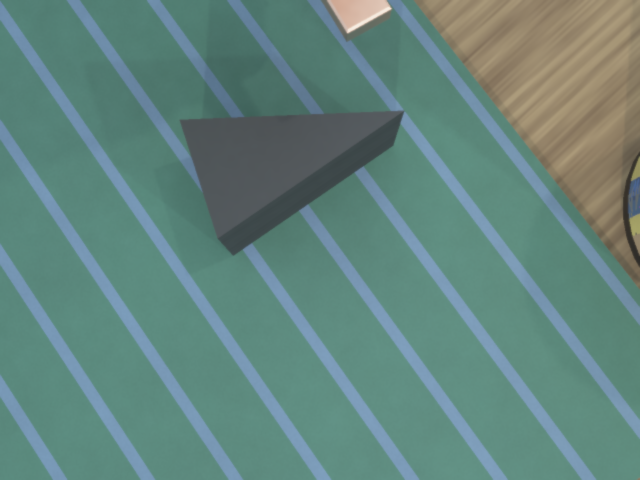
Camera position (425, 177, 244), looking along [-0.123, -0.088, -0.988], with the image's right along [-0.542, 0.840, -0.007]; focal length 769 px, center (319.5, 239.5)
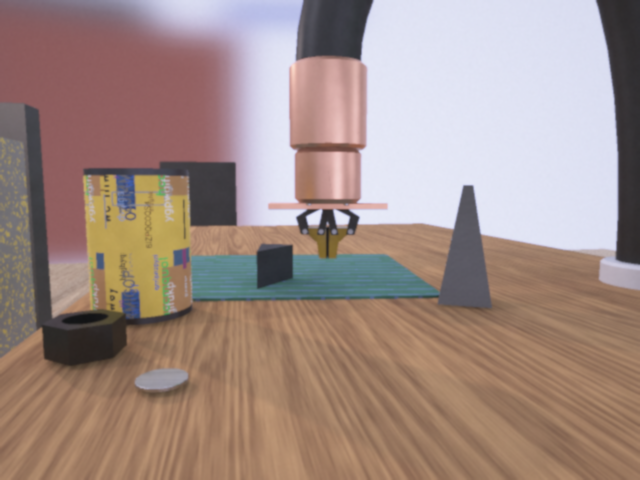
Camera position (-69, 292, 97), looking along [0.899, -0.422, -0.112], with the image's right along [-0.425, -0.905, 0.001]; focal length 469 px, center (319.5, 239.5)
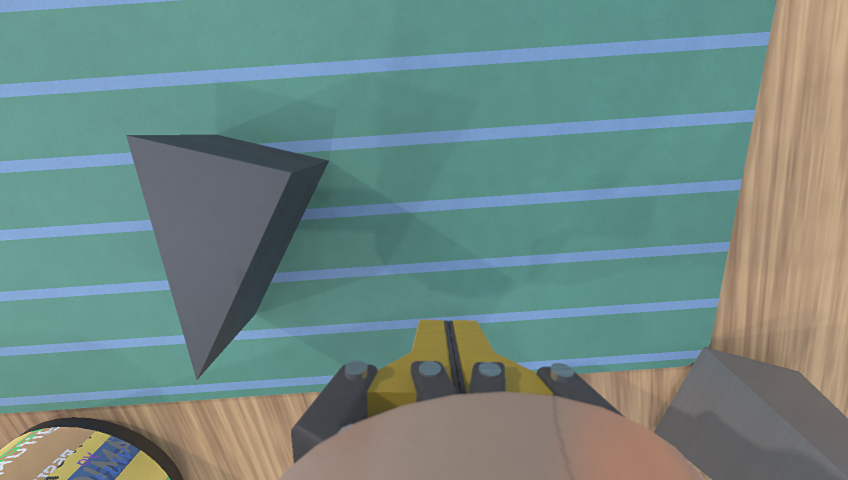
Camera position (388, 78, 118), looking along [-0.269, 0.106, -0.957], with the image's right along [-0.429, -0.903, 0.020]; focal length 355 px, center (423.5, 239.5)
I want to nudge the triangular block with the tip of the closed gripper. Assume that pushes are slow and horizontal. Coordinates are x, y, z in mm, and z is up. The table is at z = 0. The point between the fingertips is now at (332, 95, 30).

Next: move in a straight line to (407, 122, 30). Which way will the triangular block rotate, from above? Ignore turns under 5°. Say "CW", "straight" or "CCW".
CCW
